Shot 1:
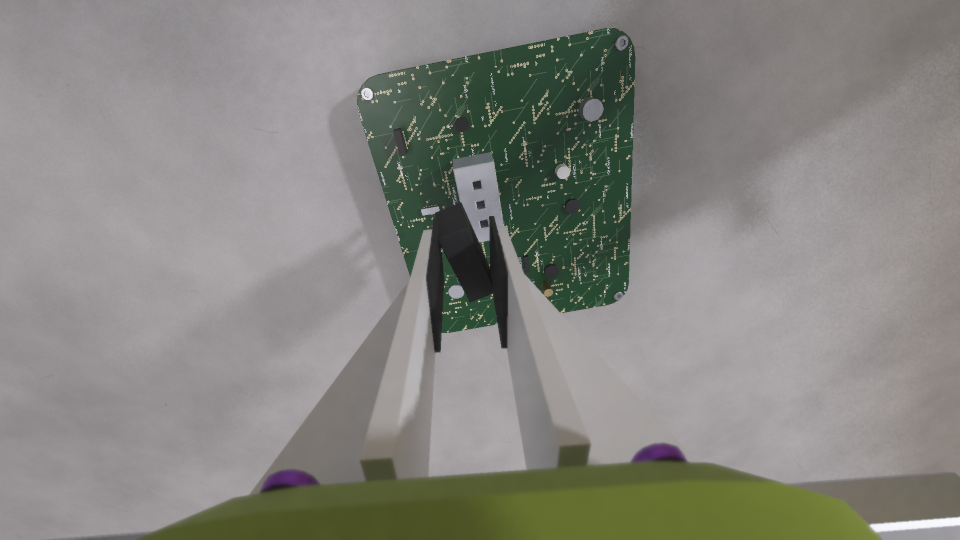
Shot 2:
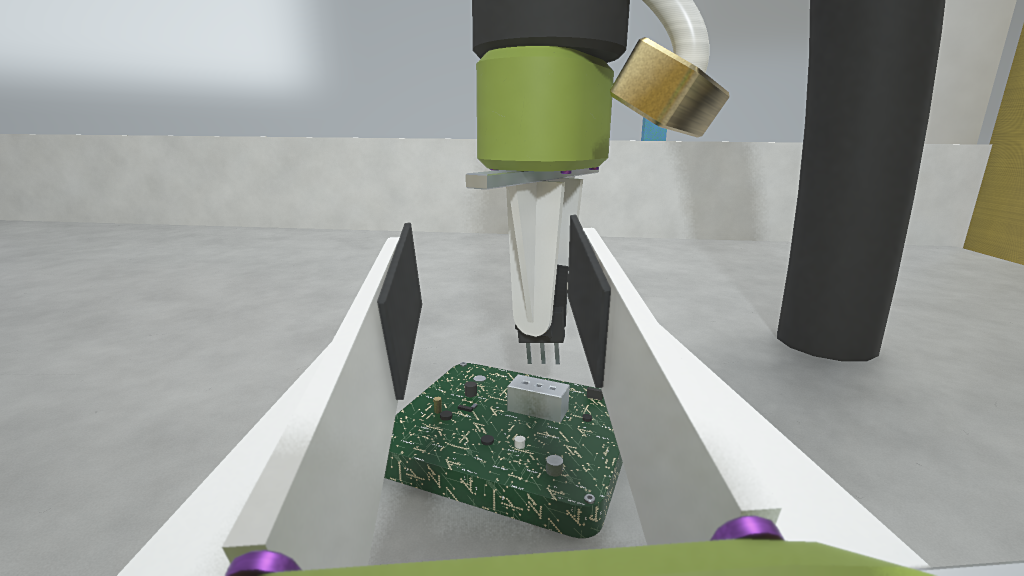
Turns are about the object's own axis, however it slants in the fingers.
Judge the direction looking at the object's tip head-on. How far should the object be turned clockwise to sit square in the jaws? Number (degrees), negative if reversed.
-19
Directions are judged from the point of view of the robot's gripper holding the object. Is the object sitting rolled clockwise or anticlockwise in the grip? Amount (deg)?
anticlockwise, 19°
